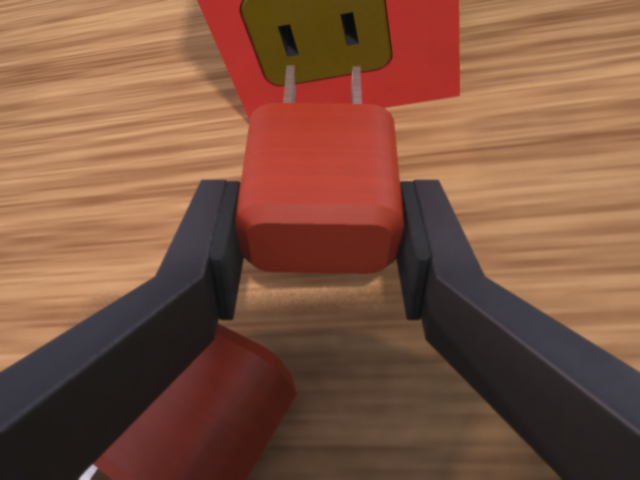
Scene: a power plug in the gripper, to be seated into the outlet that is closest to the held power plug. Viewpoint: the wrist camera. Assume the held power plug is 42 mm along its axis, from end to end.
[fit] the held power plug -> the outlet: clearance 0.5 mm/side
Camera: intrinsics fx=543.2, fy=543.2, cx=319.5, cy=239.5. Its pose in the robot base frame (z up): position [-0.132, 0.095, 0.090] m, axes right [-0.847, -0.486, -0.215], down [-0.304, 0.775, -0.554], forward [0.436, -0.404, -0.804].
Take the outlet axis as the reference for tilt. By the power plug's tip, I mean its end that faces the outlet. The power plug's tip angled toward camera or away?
away

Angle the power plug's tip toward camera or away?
toward

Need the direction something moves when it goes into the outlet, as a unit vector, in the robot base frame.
[0.49, -0.87, 0.00]

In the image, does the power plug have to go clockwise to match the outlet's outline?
No.

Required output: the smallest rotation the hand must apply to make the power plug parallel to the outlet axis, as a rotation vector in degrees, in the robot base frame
[-2, -1, 0]

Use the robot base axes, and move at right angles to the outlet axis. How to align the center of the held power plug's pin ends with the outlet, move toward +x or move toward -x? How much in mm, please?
+x, 0.2 mm

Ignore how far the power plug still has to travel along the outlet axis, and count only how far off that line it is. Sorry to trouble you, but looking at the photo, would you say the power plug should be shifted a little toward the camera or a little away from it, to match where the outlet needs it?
toward
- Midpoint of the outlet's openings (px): (318, 35)
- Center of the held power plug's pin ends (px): (323, 78)
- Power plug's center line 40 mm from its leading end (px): (319, 240)
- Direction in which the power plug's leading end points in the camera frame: [0.02, -0.80, 0.60]
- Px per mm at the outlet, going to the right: 4.9

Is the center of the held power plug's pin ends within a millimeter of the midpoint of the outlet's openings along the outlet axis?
No
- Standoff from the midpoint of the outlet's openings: 9.3 mm
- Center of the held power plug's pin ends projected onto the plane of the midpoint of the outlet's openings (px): (323, 49)
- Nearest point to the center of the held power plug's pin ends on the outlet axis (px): (318, 64)
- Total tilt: 2 deg
